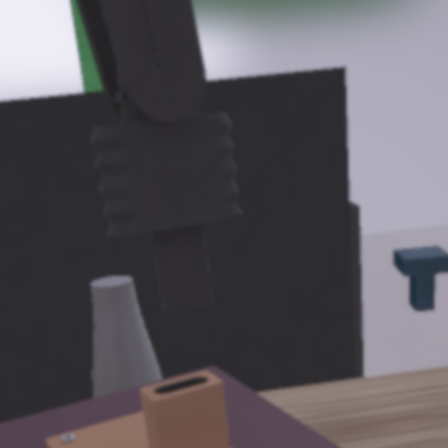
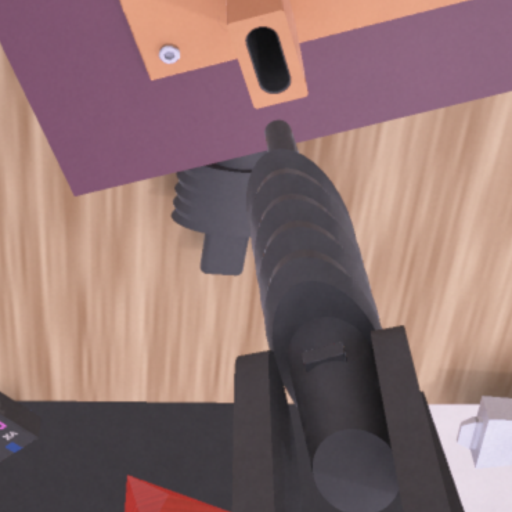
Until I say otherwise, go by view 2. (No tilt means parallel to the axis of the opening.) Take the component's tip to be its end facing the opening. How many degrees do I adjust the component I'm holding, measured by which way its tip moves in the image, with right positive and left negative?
3°

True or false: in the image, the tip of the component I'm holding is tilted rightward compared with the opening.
False

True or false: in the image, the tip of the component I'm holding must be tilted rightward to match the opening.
True

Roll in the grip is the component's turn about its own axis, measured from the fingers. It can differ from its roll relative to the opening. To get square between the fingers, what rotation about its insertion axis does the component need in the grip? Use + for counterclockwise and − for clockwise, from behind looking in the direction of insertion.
-3°

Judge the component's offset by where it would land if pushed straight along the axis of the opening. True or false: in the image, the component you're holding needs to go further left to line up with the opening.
True

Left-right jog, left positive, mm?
0.6 mm

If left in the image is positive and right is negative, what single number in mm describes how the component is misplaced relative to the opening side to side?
-0.6 mm

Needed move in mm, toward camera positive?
4.2 mm
